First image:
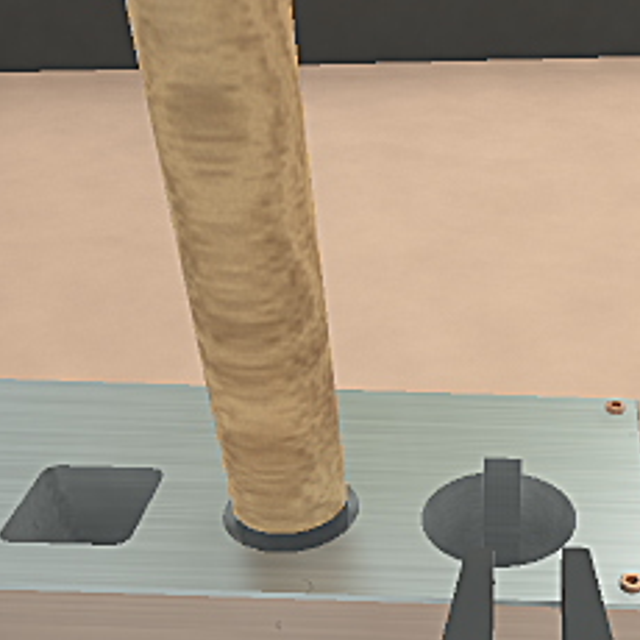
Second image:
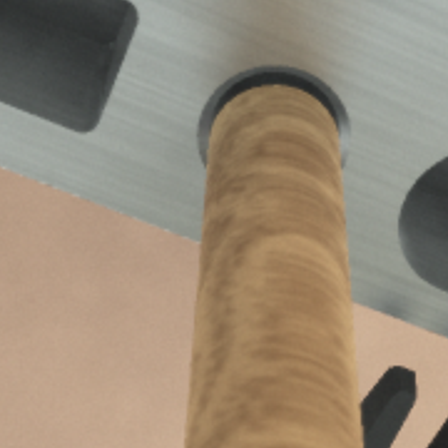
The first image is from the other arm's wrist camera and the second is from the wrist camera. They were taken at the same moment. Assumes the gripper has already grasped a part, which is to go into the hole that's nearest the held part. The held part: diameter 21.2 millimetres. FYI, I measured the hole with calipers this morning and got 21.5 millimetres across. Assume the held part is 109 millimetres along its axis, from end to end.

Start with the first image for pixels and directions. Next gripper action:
It's lined up and straight, so slide it straight in.
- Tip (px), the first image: [289, 497]
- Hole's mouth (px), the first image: [291, 509]
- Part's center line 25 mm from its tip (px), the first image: [271, 381]
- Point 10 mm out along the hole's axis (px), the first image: [284, 466]
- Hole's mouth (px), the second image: [274, 138]
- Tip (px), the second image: [274, 146]
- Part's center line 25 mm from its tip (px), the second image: [274, 224]
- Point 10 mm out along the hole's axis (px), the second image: [274, 167]
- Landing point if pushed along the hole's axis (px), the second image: [274, 138]
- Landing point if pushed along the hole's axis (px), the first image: [291, 509]
